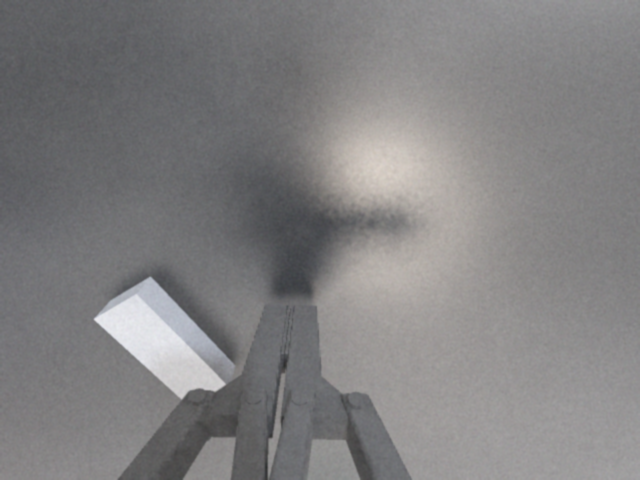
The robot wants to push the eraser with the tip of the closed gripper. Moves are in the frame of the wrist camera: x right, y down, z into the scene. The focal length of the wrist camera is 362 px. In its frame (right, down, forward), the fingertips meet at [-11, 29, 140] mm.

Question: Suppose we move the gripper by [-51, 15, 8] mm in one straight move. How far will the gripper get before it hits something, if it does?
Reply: About 31 mm

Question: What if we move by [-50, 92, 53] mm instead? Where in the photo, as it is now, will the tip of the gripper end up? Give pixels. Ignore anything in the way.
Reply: [205, 466]
